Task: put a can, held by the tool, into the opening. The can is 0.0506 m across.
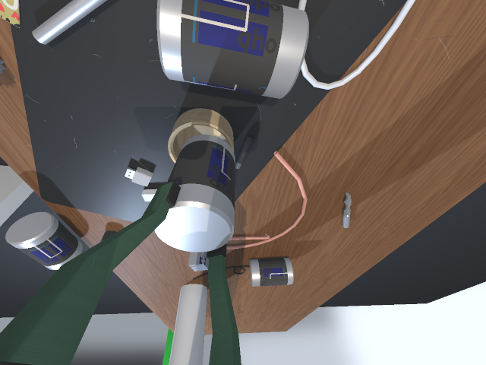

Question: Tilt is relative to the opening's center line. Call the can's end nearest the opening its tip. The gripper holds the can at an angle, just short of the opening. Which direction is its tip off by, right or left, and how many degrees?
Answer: Right, 3 degrees

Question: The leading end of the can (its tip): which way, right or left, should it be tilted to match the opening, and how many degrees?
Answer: Left, 3°

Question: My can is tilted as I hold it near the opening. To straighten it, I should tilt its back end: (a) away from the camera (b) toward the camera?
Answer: a

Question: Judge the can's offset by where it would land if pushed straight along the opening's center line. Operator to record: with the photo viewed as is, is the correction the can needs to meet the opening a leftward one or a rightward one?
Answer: Leftward

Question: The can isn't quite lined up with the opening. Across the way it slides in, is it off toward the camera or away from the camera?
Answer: away

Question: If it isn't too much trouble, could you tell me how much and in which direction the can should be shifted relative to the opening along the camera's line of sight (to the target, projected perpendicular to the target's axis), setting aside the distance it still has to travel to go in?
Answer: 2.0 mm toward the camera
